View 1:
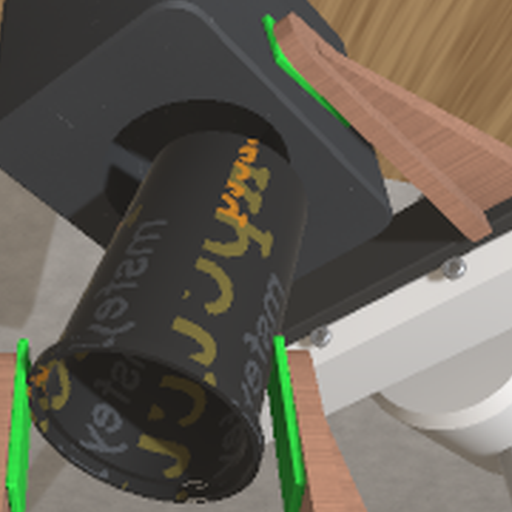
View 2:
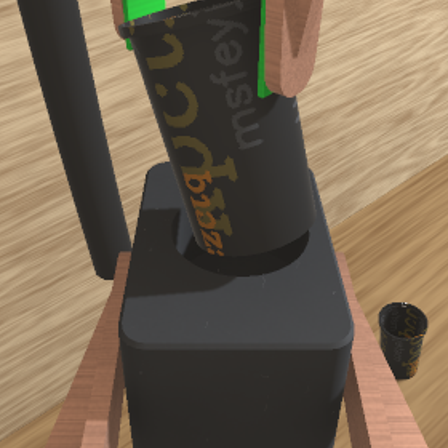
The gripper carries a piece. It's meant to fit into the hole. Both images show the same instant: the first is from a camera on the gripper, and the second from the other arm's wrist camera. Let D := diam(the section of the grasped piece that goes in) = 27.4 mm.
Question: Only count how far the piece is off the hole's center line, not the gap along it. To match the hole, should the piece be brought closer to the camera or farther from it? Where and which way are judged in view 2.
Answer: Farther
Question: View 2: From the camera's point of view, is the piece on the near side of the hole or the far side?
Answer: The near side.
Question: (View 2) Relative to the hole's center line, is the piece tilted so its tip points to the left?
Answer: No
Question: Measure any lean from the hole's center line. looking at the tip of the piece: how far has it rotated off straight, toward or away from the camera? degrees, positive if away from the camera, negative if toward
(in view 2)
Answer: -12°
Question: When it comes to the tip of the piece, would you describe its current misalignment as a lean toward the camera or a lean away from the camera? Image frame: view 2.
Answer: Toward
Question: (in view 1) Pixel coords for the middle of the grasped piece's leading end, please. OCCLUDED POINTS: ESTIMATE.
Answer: (226, 196)
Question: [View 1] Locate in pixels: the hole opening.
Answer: (195, 174)
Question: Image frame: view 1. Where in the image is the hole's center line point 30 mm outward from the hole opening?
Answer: (207, 307)
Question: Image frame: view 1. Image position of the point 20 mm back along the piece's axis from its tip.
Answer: (195, 279)
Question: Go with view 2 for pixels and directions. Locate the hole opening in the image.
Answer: (239, 228)
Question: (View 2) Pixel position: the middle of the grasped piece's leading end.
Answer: (255, 223)
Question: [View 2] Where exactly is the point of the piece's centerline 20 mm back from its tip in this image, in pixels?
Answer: (234, 140)
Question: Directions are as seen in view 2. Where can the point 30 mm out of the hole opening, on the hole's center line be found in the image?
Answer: (243, 113)
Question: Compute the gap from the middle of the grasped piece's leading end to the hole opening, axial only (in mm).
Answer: 5
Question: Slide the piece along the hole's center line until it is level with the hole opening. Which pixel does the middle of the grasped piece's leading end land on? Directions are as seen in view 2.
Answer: (254, 239)
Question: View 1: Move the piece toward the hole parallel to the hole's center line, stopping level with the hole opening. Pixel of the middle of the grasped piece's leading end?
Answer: (224, 178)
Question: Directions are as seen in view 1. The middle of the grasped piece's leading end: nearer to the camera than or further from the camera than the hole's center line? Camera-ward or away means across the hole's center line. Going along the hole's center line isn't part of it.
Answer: Further
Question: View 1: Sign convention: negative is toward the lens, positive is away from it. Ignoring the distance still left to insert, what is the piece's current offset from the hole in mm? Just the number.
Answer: 2
